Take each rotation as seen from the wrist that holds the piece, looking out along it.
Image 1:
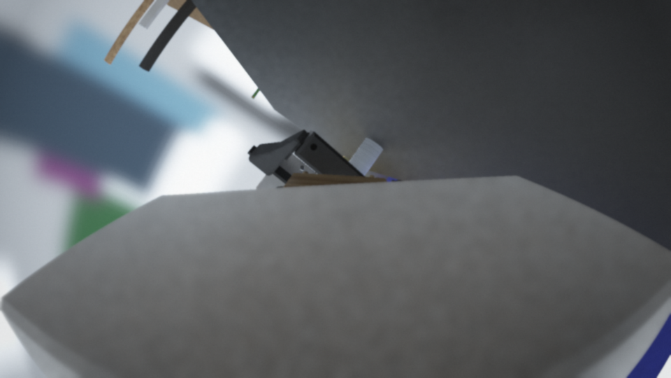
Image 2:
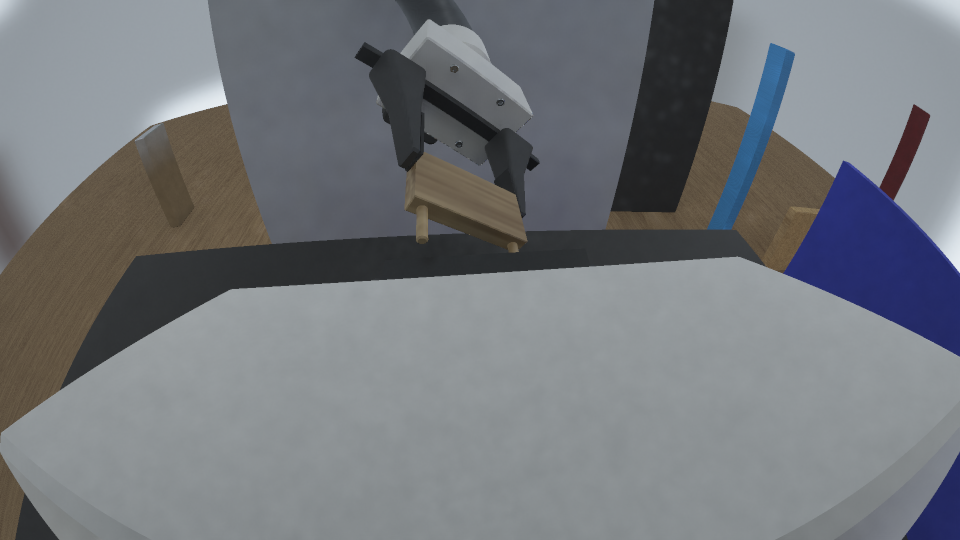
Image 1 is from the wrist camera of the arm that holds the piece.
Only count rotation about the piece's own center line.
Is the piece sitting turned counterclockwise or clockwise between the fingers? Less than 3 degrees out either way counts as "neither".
clockwise
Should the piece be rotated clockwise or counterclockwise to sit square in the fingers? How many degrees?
counterclockwise, 7 degrees
